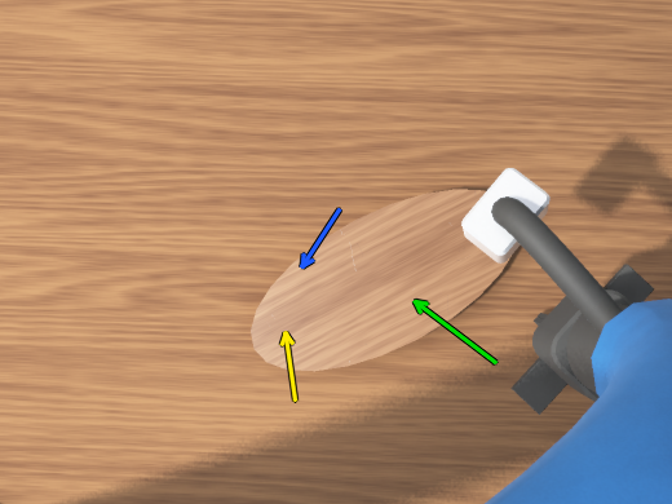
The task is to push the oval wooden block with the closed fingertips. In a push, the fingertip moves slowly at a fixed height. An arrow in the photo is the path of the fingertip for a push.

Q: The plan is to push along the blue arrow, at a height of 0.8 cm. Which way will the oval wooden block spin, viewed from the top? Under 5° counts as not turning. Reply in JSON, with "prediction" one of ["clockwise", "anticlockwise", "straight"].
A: {"prediction": "anticlockwise"}
